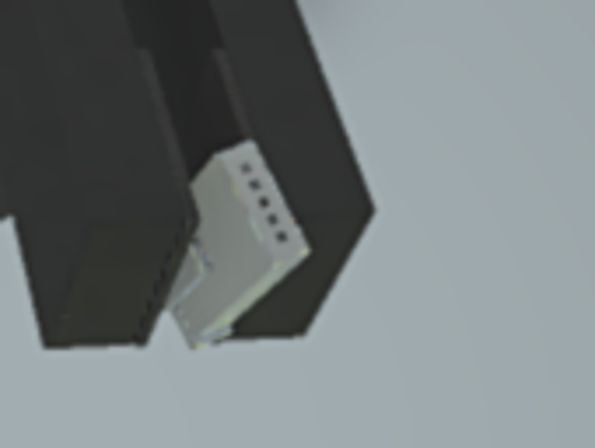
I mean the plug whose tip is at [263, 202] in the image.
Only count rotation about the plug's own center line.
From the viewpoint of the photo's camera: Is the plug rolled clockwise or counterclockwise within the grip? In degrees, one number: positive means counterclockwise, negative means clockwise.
19
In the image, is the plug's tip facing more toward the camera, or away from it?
Toward
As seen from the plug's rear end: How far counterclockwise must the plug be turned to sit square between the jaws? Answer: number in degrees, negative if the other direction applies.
19
